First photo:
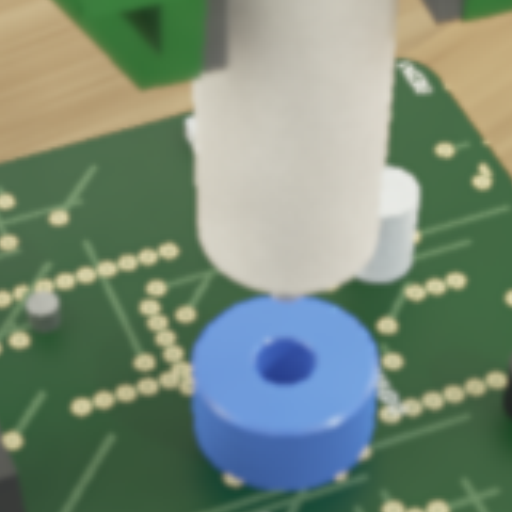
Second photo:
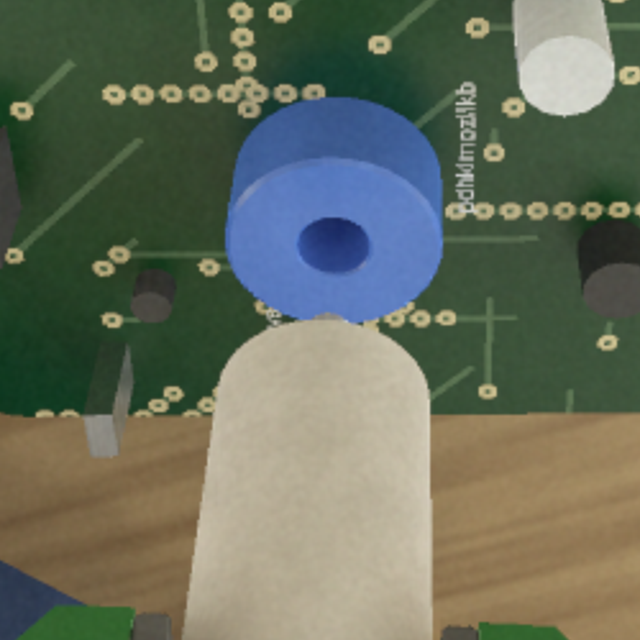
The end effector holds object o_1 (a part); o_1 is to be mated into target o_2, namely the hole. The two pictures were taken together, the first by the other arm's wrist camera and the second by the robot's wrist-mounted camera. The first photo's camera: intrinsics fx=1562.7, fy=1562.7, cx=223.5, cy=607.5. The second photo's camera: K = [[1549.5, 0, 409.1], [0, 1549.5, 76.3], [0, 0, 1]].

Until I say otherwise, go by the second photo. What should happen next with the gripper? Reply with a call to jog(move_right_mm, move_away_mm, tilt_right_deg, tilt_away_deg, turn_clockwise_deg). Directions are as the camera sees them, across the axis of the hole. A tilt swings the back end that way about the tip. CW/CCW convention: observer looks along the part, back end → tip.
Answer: jog(0.0, 0.0, 0, 0, 0)
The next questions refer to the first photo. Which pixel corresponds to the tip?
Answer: [286, 290]
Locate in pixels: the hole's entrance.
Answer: [284, 360]
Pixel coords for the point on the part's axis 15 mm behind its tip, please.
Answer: [290, 154]
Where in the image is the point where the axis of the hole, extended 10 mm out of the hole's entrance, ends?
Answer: [286, 282]
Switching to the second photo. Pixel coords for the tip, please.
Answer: [328, 327]
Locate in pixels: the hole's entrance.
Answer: [333, 247]
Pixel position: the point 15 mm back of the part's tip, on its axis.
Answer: [318, 486]
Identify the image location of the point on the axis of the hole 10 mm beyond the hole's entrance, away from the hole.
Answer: [327, 337]
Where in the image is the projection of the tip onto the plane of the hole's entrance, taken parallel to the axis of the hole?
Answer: [333, 247]
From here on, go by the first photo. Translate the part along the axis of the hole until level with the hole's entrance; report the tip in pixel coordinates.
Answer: [284, 360]
